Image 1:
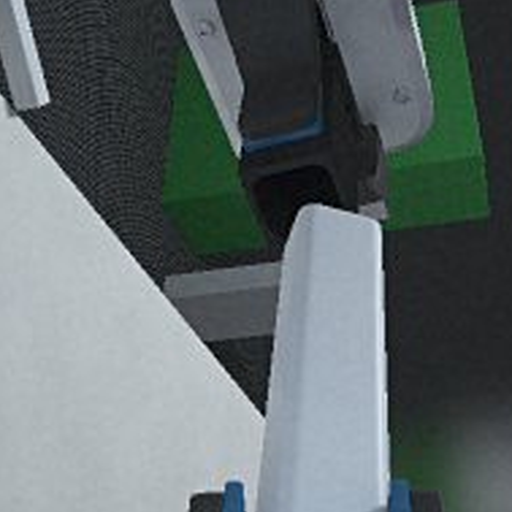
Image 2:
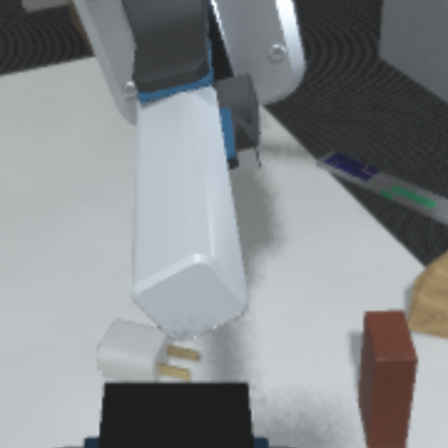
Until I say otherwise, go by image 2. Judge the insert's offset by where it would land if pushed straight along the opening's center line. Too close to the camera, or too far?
Too close.

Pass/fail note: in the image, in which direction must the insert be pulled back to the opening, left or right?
Left

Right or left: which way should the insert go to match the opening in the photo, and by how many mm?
Left, 2 mm

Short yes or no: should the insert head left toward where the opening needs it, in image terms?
Yes

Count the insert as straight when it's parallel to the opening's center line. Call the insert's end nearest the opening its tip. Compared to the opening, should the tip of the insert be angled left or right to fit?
Left.

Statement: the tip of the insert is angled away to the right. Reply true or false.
true

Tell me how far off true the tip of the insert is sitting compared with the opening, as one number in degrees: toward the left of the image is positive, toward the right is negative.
-2°

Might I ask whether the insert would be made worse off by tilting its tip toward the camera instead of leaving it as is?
Yes
